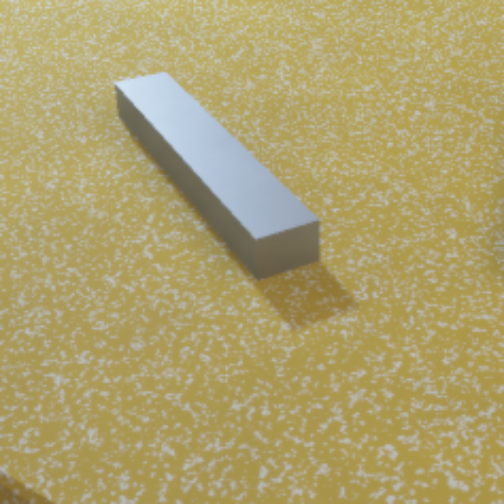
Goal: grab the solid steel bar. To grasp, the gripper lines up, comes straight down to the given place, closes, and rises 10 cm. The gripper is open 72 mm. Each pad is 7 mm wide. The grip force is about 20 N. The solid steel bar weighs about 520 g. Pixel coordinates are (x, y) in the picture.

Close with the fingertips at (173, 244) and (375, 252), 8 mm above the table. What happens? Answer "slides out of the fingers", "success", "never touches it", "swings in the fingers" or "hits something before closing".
slides out of the fingers
